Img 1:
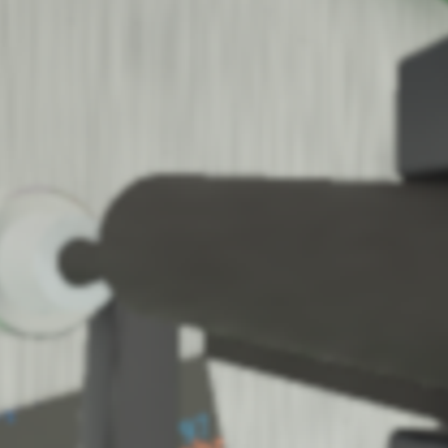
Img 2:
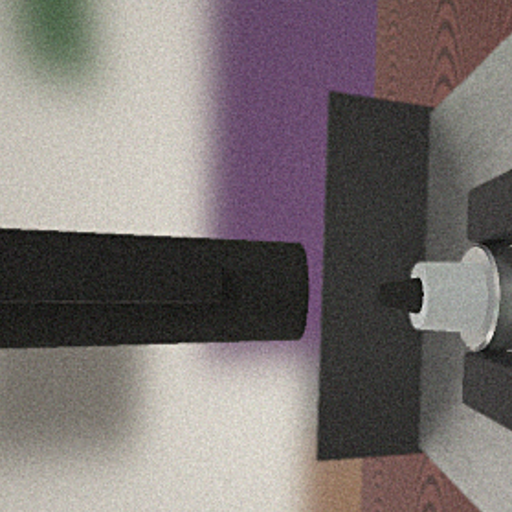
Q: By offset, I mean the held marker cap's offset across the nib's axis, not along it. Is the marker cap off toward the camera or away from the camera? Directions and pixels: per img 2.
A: away from the camera
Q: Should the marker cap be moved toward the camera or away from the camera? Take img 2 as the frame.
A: toward the camera
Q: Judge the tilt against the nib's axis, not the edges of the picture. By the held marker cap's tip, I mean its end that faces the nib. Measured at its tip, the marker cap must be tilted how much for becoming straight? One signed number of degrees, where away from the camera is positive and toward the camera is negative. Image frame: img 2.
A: -5.0°
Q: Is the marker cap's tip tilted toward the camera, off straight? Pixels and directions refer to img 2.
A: No.
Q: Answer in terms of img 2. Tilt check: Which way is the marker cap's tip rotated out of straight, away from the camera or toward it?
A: The tip is rotated 5.0° away from the camera.
